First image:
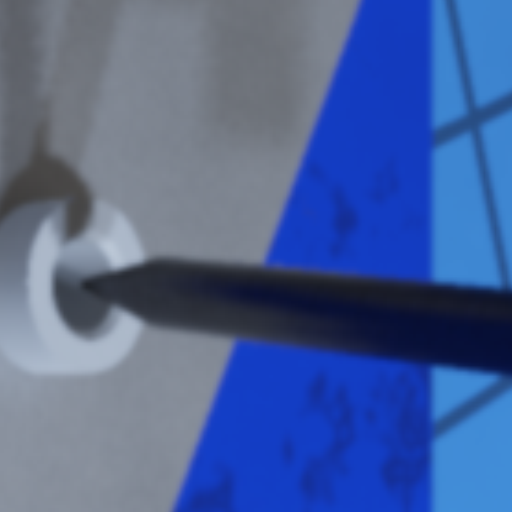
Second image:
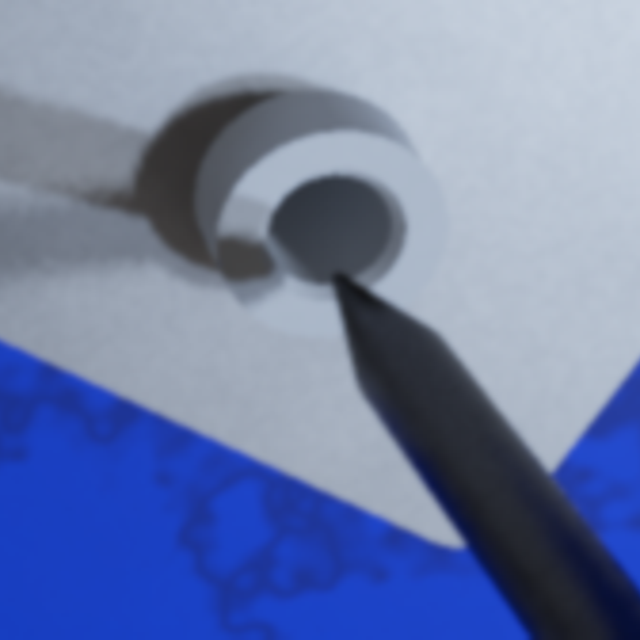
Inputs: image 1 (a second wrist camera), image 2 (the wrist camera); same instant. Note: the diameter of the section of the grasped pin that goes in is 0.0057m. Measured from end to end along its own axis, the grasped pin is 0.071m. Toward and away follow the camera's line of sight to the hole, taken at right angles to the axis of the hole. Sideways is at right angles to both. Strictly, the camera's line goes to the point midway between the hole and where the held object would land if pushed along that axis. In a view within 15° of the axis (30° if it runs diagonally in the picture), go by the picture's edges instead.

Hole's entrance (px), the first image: (89, 285)
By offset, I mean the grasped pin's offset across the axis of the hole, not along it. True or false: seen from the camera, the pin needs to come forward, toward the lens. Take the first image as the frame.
False
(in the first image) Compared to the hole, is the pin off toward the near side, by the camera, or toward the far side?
Toward the near side, 2 mm.
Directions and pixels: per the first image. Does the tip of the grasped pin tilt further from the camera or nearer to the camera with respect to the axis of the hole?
Further
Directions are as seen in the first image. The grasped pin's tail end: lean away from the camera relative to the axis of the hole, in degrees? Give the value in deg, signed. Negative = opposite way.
-3
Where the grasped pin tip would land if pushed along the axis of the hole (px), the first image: (72, 284)
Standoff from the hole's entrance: 0.001 m
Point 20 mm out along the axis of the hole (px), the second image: (453, 444)
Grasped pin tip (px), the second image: (337, 277)
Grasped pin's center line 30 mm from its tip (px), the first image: (394, 319)
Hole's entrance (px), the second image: (332, 236)
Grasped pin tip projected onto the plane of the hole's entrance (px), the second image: (330, 265)
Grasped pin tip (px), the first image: (84, 283)
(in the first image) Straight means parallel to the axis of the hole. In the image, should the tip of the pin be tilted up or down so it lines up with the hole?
down
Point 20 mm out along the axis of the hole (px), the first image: (291, 273)
